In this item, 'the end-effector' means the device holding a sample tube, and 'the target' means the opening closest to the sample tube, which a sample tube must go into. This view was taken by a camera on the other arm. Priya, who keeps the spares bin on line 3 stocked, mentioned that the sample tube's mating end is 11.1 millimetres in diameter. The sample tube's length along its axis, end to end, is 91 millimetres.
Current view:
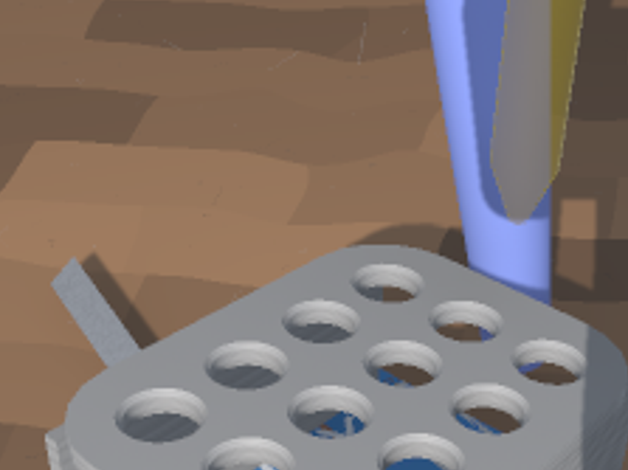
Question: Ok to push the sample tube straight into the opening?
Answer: Yes. It's lined up and straight, so slide it straight in.

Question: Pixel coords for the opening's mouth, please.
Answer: [489, 408]

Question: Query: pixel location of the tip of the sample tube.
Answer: [517, 220]

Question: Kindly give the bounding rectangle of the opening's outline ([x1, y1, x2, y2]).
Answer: [454, 386, 525, 430]

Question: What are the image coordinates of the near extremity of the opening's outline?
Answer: [487, 430]

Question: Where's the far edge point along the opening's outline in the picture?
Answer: [492, 387]

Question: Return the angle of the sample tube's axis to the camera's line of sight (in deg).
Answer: 62 degrees

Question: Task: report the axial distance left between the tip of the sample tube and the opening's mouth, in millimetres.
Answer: 38.9 mm

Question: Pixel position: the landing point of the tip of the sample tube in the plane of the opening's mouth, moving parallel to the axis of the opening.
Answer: [492, 408]

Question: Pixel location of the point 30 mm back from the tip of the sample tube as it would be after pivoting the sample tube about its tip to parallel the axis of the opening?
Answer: [541, 38]
